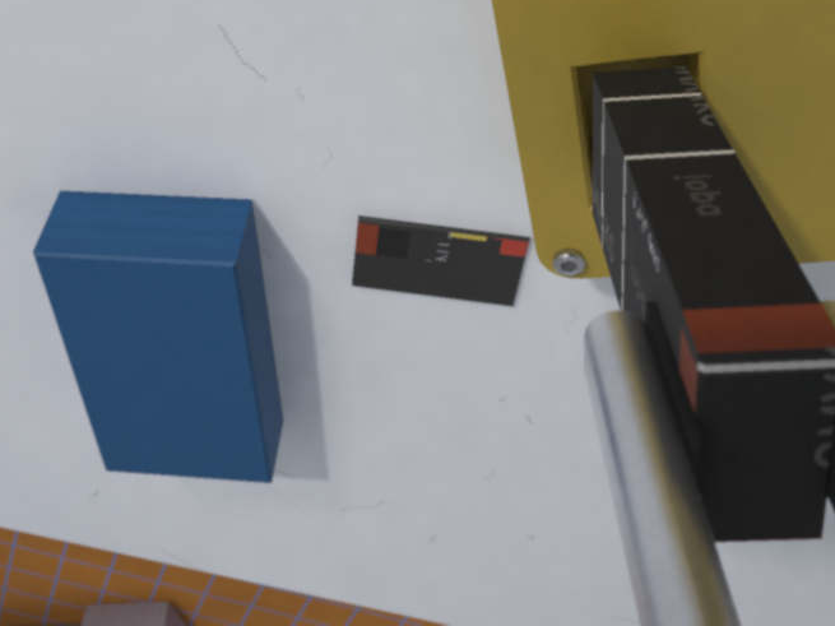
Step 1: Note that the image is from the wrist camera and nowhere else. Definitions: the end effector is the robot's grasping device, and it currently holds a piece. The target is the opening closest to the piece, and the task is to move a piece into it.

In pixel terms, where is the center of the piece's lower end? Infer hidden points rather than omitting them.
(636,141)
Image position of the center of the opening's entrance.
(643,135)
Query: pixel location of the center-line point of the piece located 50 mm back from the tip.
(712,326)
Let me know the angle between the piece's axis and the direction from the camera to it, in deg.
28 degrees
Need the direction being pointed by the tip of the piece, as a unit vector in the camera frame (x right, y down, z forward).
[0.04, -0.44, 0.90]
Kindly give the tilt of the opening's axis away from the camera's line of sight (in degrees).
41 degrees
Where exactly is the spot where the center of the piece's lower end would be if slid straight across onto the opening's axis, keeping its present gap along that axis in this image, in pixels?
(645,150)
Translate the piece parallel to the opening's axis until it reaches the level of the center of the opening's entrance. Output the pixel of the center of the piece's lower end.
(634,125)
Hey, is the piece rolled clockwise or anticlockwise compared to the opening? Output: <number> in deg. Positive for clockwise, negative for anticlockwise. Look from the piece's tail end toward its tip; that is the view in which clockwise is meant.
7
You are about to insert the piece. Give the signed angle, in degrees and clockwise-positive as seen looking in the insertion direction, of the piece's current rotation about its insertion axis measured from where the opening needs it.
+7°
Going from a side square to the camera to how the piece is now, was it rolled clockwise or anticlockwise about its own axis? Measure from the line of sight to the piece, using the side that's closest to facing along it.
Clockwise
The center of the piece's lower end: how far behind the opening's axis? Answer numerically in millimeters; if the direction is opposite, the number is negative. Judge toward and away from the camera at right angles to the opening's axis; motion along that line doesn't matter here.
-2
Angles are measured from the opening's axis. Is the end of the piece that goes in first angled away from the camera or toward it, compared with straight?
away
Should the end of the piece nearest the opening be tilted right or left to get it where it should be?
right
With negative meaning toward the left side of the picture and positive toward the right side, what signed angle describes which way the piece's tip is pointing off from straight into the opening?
-7°
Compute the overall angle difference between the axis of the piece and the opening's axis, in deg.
15 degrees
